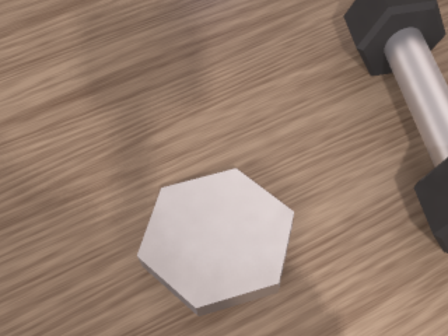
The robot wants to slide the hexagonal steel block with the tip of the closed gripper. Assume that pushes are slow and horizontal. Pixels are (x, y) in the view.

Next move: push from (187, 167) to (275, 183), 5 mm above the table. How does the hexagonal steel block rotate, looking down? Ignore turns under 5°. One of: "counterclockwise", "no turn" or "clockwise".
clockwise
